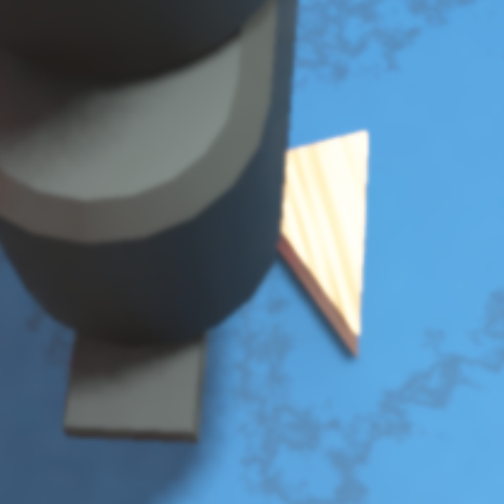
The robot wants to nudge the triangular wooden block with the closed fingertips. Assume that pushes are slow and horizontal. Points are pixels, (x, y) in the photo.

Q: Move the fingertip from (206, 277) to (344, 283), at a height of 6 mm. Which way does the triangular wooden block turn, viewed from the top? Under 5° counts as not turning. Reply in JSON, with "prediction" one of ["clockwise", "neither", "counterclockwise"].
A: {"prediction": "counterclockwise"}

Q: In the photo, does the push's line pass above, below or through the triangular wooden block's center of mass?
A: Below it

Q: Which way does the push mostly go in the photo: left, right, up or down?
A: right
